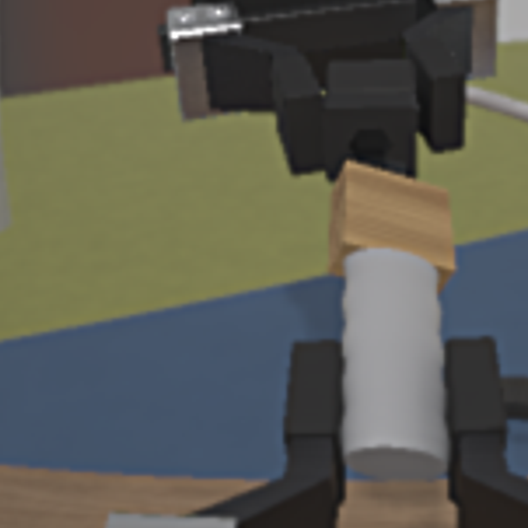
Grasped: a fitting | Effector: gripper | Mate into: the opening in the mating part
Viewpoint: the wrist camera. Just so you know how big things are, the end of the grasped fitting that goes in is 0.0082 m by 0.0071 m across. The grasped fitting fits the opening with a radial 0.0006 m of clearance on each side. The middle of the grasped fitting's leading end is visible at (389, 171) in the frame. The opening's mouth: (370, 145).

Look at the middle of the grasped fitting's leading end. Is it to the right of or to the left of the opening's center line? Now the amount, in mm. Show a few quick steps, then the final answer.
Tip at (389, 171), opening at (370, 145)
Gap along the axis ≈ 8.6 mm
Pushed straight in, it lands at (388, 149)
Its miss has a component of 17.9 px to the right
Scale that way ≈ 4.83 px/mm
Offset = 17.9 / 4.83 = 3.7 mm
Answer: Right, 3.7 mm
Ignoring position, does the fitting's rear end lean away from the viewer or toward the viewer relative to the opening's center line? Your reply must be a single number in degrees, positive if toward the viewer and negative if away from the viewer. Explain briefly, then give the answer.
If it were straight, the fitting would be seen about 33° from end-on
It's seen about 43° from end-on
Its rear end leans 43 - 33 = 10° away from the viewer, so its tip points toward the viewer
Answer: -10
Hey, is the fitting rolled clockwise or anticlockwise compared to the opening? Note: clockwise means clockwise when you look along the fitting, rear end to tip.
Clockwise
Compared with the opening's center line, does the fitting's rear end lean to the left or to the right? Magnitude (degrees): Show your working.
Tip at (389, 171)
50 mm back along its center line: (394, 384)
If it were straight, that would be at (392, 348)
The difference has a component of 2.6 px to the right
At about 6.4 px/mm, that's 2.6 / 6.4 = 0.4 mm
Its rear end leans asin(0.4 / 50) = 0° that way
Answer: 0 degrees
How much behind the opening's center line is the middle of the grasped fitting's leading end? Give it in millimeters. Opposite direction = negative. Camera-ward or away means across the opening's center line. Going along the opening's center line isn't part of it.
0.8
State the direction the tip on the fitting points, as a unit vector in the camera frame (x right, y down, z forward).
[-0.02, -0.68, 0.74]
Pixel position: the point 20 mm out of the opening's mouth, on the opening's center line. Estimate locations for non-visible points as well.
(369, 201)
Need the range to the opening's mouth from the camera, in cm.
18.0 cm
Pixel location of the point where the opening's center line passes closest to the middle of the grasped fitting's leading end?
(370, 168)
